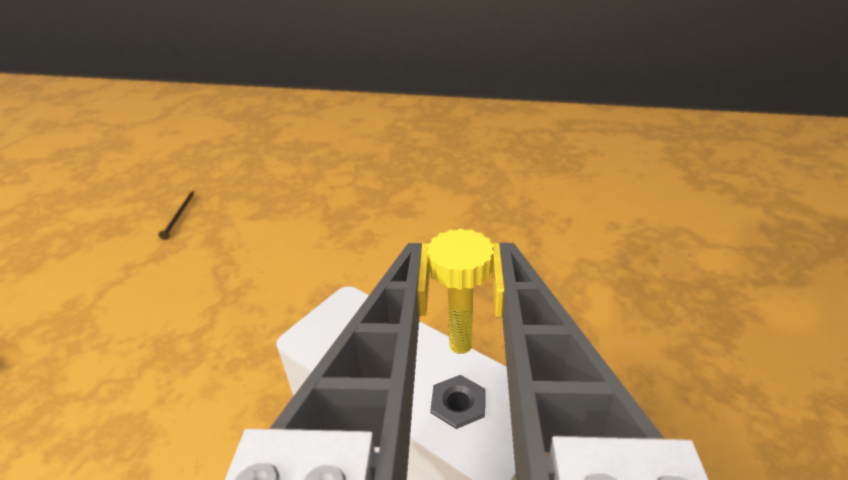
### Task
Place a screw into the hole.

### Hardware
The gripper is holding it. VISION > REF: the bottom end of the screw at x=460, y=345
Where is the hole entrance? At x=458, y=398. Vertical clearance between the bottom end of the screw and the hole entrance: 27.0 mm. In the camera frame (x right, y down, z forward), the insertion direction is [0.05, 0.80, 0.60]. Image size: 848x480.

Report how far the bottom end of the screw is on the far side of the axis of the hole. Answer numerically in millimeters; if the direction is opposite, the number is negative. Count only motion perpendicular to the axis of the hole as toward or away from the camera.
-4
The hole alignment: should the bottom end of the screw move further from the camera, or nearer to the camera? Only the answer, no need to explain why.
further
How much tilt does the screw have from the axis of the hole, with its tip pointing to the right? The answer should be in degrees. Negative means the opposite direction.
-0.1
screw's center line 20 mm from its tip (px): x=460, y=287
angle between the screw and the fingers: 87.9°
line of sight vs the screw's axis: 41.0°
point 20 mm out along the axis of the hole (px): x=457, y=353
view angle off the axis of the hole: 35.4°
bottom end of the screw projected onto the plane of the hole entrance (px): x=460, y=409
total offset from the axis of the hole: 4 mm
